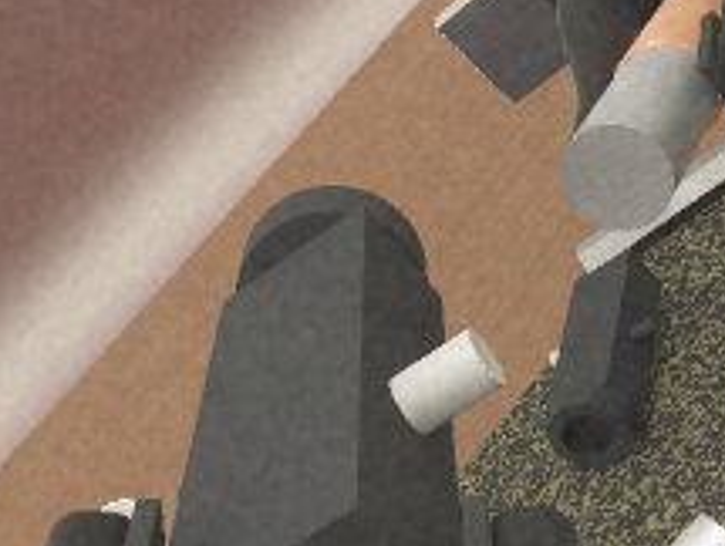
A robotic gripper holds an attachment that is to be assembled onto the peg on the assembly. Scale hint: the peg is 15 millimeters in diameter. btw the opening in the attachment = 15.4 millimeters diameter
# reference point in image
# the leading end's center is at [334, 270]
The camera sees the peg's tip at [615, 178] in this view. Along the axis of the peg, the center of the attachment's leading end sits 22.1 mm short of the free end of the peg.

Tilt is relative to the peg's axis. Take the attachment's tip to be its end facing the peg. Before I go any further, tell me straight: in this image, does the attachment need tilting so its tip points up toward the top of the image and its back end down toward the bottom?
Yes

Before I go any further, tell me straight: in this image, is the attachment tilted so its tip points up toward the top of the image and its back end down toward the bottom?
No

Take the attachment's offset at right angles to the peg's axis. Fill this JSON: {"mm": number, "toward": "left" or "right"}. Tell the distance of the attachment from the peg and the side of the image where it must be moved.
{"mm": 29.8, "toward": "right"}

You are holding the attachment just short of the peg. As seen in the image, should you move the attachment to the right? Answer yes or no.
Yes

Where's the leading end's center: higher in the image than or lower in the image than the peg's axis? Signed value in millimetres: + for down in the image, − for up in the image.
+8.6

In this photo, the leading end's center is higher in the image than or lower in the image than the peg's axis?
Lower

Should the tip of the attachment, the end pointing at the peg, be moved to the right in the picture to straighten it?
Yes

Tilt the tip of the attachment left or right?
Right
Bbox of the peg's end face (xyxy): [558, 124, 673, 231]
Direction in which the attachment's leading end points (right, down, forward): [0.03, -0.40, 0.92]
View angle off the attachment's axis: 25°
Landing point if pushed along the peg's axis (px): [396, 199]
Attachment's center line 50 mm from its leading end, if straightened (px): [134, 495]
